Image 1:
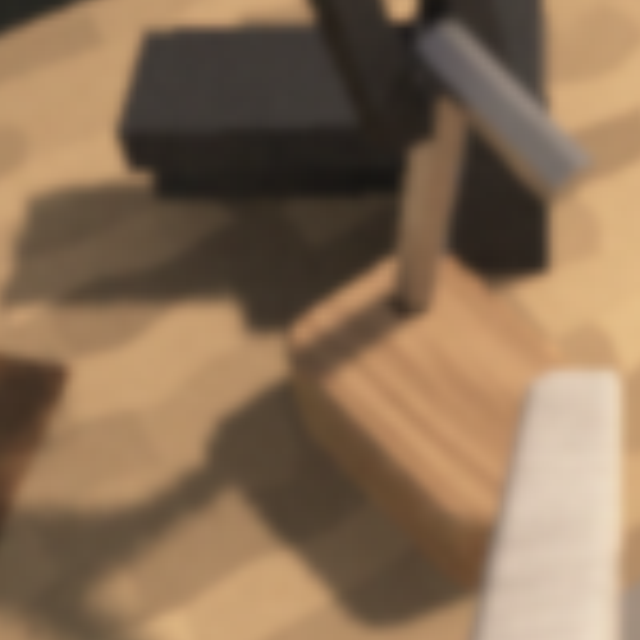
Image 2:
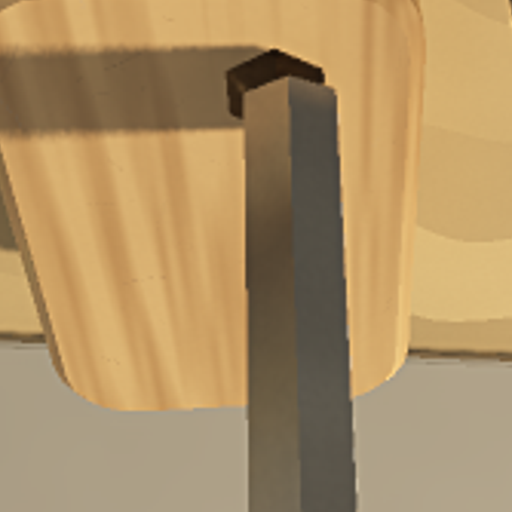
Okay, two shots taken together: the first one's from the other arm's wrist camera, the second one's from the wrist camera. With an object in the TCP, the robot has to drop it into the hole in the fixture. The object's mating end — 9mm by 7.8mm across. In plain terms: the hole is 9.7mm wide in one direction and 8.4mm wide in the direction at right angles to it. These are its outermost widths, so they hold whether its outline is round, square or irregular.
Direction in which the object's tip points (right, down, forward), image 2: [-0.08, -0.90, 0.42]
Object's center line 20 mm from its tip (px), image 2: (298, 313)
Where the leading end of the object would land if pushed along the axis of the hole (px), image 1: (415, 296)
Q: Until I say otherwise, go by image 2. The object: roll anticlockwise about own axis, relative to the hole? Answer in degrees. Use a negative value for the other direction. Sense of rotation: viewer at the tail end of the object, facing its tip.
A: 3
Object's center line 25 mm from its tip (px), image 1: (425, 228)
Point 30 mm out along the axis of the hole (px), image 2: (284, 368)
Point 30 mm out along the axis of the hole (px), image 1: (393, 190)
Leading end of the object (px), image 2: (291, 100)
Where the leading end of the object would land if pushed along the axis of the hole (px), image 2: (291, 90)
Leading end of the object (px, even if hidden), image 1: (414, 291)
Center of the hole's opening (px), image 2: (276, 92)
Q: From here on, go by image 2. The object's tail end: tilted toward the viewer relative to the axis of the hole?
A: No
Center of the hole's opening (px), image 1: (410, 300)
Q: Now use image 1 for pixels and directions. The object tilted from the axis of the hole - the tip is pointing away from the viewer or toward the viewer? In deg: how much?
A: 15 degrees away
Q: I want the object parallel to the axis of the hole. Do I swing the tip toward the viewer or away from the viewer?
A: Toward
